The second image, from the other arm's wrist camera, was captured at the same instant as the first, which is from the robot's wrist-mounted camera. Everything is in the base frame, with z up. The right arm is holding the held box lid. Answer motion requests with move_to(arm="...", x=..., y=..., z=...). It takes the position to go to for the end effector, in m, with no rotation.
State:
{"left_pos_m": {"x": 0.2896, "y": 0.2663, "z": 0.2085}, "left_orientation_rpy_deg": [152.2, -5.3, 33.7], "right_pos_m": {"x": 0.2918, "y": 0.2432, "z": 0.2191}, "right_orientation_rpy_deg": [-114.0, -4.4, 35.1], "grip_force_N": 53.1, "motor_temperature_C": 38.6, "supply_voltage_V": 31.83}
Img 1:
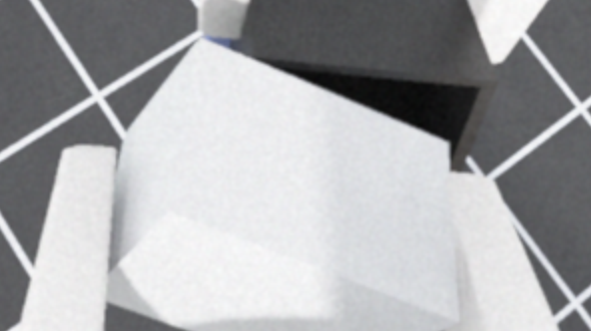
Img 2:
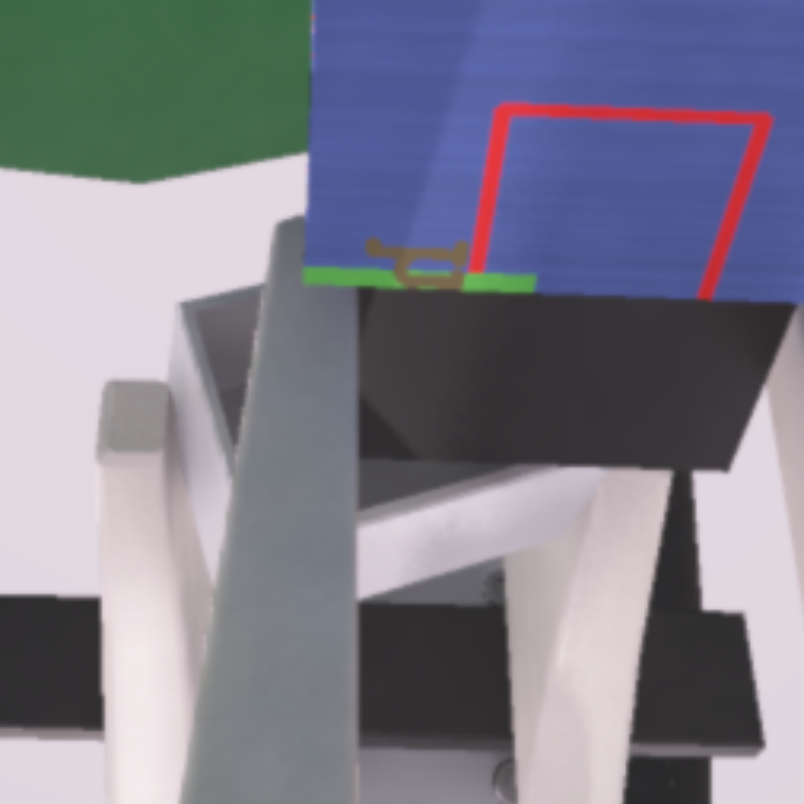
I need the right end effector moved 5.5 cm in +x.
move_to(arm="right", x=0.3468, y=0.2432, z=0.2191)
